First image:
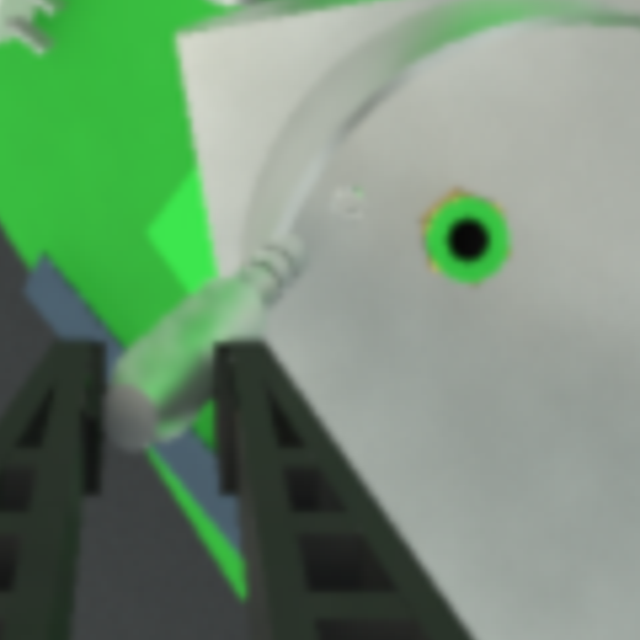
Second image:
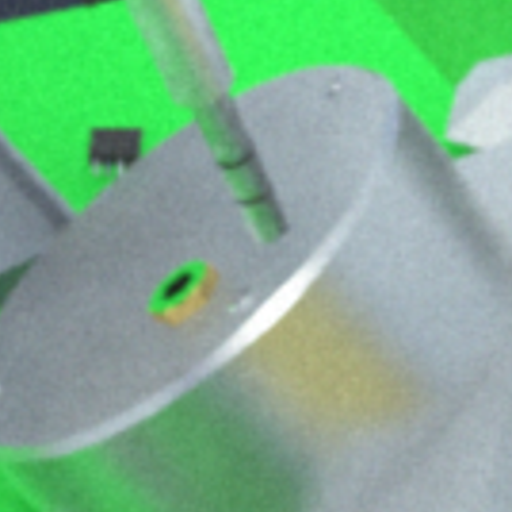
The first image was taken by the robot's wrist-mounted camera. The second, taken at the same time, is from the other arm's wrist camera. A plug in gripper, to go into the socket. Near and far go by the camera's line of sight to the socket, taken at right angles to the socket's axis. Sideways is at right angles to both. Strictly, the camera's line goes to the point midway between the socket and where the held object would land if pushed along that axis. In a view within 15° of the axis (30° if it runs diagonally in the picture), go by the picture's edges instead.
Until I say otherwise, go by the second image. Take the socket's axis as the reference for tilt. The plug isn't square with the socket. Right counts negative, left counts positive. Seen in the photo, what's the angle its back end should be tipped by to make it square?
12°

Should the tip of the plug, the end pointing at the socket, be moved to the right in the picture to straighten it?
Yes

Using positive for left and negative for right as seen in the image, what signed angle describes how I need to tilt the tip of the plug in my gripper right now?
-12°

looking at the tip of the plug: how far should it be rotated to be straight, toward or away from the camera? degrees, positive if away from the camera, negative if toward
-17°

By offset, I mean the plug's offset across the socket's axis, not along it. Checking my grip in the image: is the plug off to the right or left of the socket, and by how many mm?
Right, 17.6 mm

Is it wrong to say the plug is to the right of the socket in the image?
No

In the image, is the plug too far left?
No

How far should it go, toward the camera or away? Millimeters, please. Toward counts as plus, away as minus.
-20.9 mm

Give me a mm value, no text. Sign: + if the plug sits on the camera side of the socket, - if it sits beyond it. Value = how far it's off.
20.9
